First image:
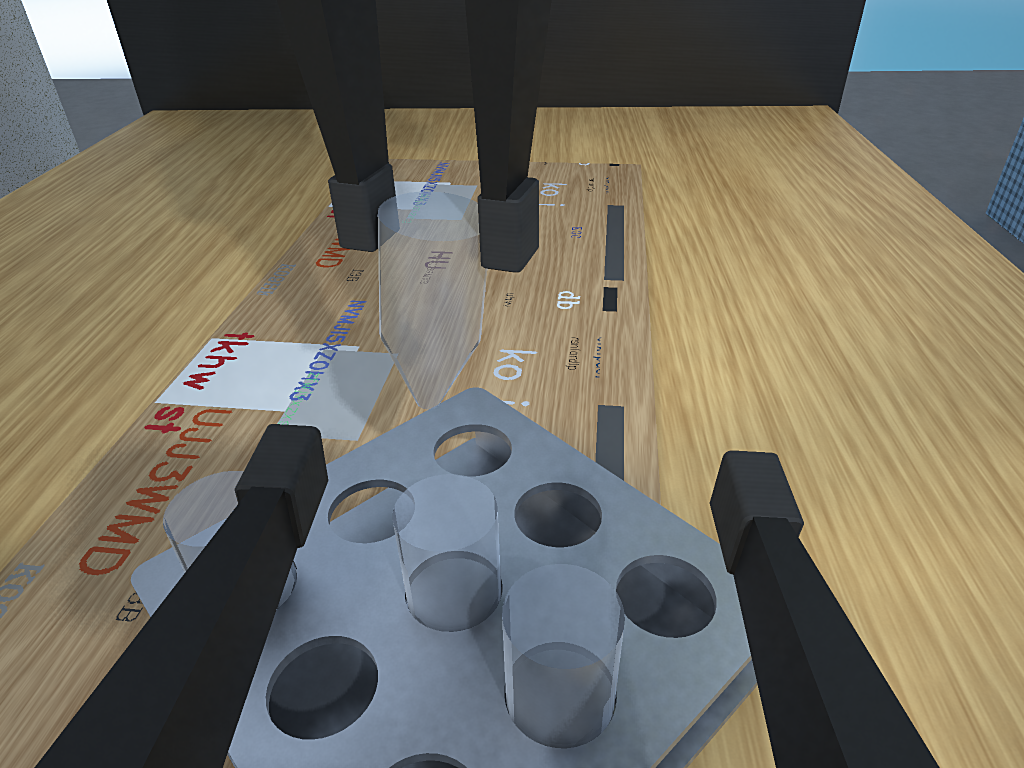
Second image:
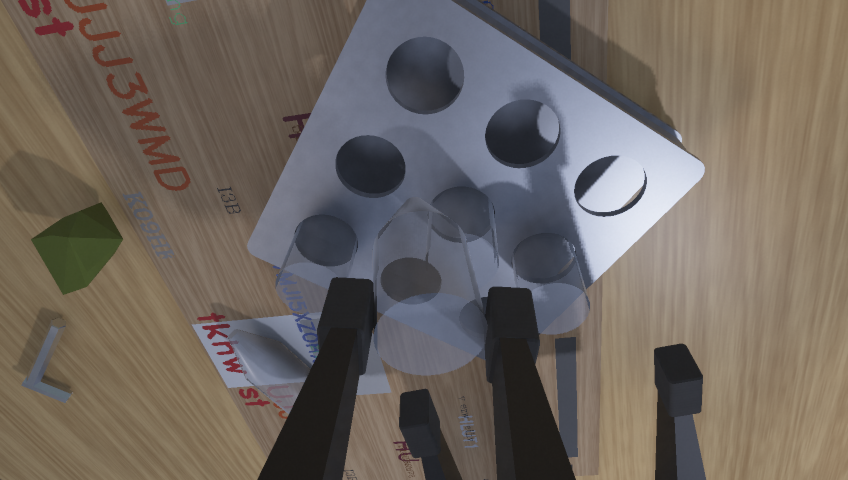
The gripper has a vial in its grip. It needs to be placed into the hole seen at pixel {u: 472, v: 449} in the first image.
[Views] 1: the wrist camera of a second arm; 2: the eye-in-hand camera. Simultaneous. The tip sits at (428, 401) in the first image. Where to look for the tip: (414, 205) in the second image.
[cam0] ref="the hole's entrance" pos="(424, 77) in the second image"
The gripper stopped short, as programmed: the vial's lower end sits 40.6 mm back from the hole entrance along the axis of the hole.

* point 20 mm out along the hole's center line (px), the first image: (469, 403)
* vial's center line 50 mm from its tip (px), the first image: (434, 241)
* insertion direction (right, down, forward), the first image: [0.02, 0.81, 0.59]
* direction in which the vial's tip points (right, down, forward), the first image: [-0.10, 0.78, 0.61]
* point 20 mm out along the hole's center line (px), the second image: (421, 98)
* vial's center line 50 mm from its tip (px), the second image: (428, 315)
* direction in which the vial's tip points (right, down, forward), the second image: [-0.08, -0.58, 0.81]
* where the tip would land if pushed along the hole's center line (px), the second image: (421, 148)
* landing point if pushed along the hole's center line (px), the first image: (439, 502)
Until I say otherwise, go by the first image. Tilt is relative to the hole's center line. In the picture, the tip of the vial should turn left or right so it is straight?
right
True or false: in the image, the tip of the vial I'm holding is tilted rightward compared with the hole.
False
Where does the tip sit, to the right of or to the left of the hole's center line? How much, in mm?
left, 12.5 mm
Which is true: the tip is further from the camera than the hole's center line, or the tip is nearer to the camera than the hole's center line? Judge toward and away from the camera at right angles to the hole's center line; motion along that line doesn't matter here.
nearer
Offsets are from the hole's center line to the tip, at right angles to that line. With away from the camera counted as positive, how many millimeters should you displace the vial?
24.0 mm
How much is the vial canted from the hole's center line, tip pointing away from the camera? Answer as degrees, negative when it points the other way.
2.9
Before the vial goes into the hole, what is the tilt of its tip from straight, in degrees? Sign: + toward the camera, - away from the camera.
-2.9°
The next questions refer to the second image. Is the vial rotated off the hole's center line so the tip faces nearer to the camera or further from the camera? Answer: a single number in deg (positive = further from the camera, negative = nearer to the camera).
1.1
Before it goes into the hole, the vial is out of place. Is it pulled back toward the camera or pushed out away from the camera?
Pushed out
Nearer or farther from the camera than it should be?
farther
